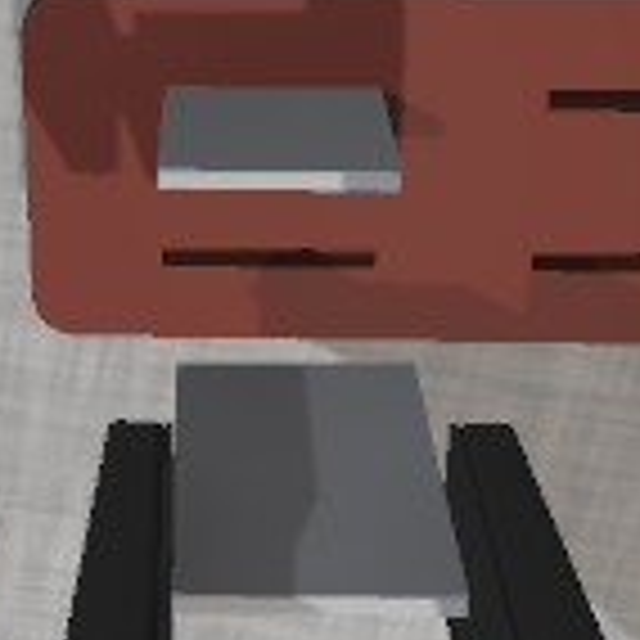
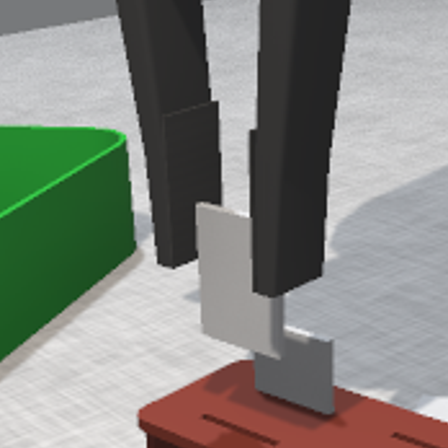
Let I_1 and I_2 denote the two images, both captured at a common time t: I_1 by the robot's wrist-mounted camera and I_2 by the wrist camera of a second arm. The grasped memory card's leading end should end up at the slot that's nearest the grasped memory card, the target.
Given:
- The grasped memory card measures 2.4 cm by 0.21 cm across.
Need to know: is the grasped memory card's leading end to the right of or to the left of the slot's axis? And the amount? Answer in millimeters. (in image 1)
2 mm right

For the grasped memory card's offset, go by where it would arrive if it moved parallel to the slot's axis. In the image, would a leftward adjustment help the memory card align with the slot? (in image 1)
Yes

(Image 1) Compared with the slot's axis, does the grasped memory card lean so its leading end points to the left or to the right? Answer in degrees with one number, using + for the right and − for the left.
-0.8

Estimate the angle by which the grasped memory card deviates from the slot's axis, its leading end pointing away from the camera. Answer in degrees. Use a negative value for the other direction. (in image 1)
0.0
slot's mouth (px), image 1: [269, 257]
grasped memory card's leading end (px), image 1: [295, 370]
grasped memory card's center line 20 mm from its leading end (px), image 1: [309, 505]
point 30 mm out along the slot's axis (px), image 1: [279, 422]
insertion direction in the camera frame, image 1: [0.04, -0.36, 0.93]
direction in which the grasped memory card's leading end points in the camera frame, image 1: [0.02, -0.35, 0.93]
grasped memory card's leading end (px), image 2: [242, 345]
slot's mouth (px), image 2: [239, 429]
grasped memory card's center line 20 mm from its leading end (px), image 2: [239, 263]
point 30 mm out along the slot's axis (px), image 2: [233, 313]
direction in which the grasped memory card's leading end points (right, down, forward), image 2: [0.07, 0.90, 0.44]
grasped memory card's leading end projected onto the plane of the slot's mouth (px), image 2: [246, 431]
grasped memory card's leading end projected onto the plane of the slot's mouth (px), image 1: [285, 254]
